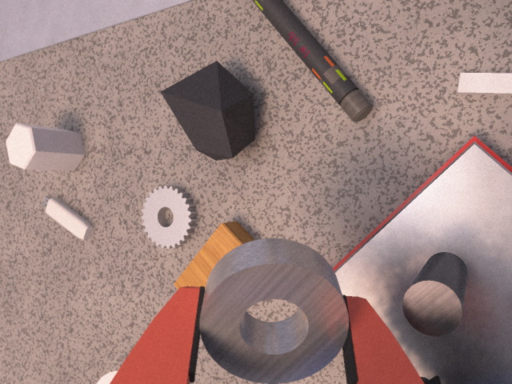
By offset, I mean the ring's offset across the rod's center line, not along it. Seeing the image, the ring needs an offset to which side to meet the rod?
The right
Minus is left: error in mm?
-40.0 mm
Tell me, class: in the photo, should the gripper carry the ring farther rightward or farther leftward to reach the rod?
It should carry it farther rightward.
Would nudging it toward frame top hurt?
Yes
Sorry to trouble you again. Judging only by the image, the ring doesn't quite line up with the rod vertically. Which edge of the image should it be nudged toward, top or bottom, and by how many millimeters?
Bottom, 3.2 mm
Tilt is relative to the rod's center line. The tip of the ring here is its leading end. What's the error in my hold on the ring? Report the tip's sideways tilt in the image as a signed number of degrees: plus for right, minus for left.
-26°
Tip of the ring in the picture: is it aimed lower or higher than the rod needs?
higher
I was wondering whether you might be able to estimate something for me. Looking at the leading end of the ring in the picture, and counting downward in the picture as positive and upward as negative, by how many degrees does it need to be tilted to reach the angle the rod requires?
+21°
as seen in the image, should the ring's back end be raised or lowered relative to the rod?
it should be raised.
